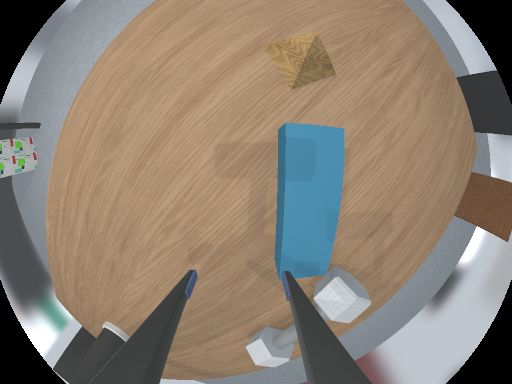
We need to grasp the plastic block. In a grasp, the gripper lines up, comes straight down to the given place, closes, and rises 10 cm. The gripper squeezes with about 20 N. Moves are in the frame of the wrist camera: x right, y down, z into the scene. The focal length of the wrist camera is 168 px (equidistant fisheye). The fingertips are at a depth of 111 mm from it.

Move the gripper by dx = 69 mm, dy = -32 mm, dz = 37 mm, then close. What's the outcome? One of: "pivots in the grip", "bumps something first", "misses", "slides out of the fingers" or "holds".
bumps something first
